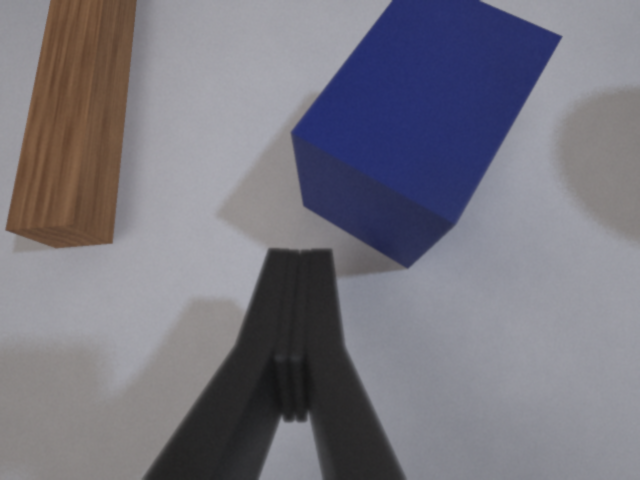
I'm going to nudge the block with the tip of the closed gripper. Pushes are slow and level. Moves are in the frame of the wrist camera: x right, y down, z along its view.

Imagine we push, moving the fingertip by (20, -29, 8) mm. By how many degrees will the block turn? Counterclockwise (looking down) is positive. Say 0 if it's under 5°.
0
